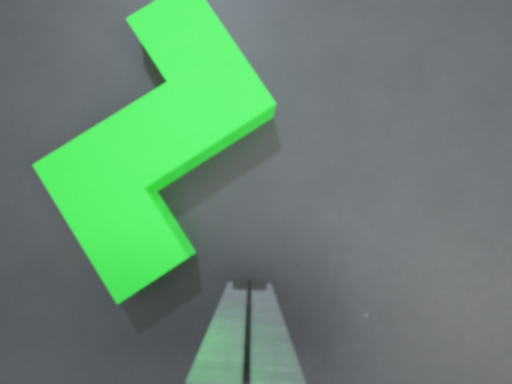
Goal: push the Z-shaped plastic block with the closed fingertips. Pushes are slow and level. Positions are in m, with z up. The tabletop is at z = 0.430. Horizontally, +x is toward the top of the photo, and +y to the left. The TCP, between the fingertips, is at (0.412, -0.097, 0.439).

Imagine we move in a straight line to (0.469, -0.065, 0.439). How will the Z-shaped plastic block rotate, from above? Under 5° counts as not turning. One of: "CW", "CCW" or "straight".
straight

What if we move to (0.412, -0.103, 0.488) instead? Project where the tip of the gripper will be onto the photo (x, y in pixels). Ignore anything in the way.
(281, 371)
